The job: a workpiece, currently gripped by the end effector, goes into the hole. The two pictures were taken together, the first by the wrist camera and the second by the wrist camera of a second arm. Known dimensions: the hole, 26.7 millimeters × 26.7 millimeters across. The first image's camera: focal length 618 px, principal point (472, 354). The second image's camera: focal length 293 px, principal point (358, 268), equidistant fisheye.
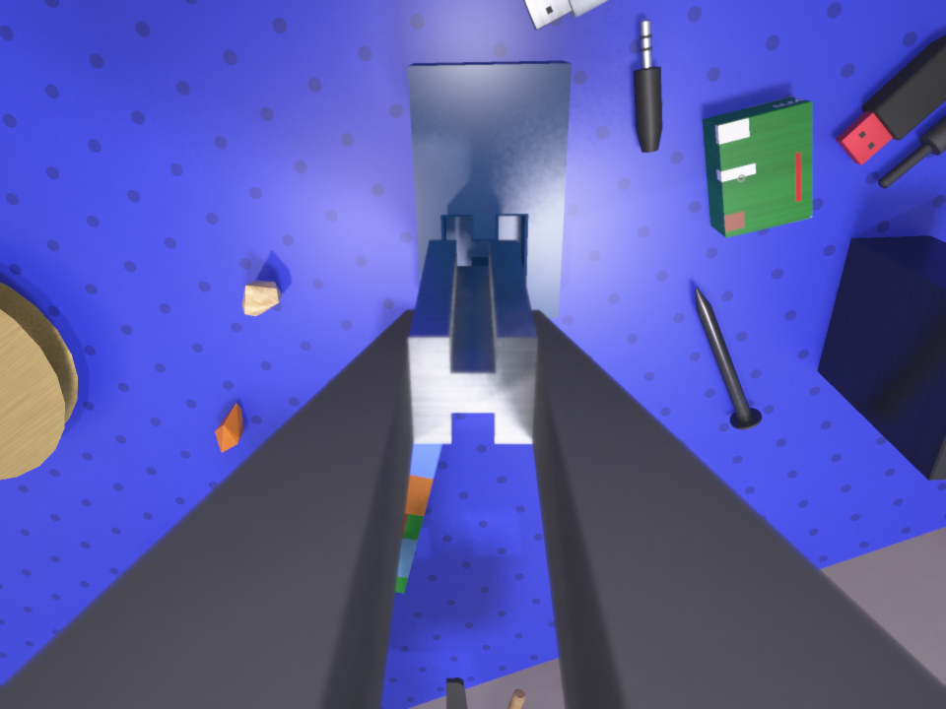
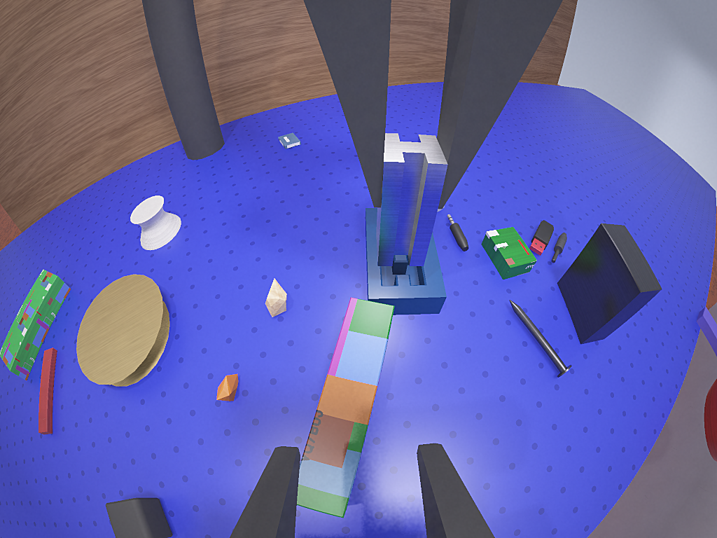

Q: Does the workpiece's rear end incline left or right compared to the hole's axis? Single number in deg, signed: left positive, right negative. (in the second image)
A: 0
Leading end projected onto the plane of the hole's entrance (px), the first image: (472, 260)
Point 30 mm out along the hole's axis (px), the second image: (407, 235)
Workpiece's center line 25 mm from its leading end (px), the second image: (403, 217)

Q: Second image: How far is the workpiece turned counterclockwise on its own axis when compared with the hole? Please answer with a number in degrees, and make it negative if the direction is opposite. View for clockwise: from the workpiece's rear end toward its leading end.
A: -1

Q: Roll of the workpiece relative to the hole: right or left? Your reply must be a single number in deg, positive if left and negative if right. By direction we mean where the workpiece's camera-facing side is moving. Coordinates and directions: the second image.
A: +1
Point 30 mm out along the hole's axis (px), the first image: (486, 289)
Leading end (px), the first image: (472, 280)
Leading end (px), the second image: (399, 248)

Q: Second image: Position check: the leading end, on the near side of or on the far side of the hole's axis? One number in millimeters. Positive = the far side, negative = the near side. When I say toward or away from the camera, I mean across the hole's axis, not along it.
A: -2.1

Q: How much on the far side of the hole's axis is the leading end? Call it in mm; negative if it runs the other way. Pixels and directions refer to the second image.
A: -2.1
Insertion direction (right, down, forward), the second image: [0.01, 0.61, 0.79]

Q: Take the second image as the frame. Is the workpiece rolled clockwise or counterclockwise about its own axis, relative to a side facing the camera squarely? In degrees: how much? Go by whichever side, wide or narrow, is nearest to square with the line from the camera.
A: Counterclockwise, 11 degrees
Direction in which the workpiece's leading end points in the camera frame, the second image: [0.01, 0.61, 0.79]
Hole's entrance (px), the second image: (402, 267)

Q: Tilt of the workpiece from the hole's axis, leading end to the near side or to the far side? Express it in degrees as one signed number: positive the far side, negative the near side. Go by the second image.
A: 0
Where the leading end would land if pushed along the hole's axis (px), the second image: (396, 269)
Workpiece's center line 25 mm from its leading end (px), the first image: (472, 313)
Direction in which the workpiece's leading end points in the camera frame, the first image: [0.00, -0.46, 0.89]
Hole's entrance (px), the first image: (484, 256)

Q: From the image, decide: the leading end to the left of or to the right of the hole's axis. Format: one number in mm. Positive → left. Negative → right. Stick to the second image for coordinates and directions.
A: +3.6

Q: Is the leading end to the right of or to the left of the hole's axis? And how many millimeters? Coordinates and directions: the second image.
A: Left, 3.6 mm
